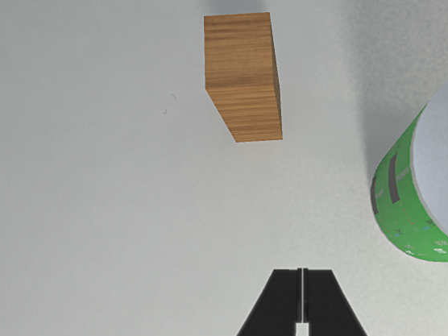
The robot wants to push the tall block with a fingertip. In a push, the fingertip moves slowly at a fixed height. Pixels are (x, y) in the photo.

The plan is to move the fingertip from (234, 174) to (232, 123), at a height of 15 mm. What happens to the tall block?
It slides, and turns clockwise by about 15° (seen from above).
